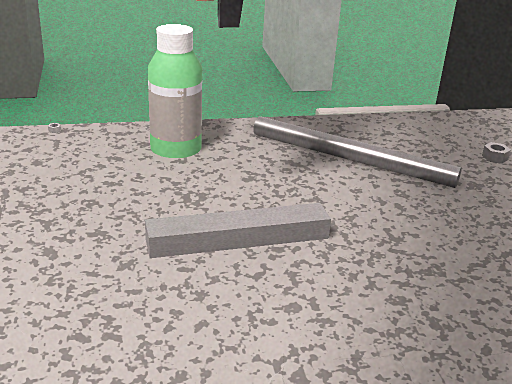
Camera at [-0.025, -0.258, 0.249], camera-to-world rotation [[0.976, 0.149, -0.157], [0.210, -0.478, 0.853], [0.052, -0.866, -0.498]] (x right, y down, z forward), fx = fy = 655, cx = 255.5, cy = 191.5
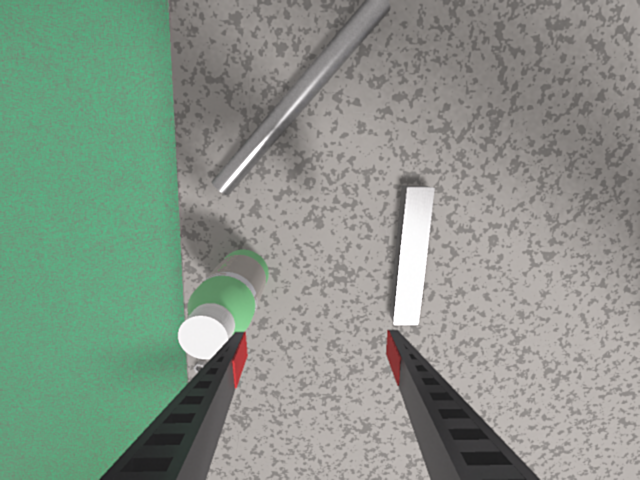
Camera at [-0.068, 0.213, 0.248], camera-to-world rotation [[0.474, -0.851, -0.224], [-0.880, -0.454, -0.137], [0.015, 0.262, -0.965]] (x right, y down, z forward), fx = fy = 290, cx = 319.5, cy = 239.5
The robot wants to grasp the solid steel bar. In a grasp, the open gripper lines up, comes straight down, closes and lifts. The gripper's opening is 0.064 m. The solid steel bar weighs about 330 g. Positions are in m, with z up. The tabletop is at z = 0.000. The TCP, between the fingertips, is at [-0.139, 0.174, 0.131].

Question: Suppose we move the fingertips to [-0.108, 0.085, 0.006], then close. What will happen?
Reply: It's held firmly, and lifts cleanly.

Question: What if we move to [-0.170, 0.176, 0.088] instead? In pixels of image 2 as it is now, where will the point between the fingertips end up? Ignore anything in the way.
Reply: [290, 337]

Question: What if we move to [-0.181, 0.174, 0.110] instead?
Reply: [281, 377]

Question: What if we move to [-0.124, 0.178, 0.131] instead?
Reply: [326, 312]

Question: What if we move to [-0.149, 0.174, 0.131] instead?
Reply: [306, 359]
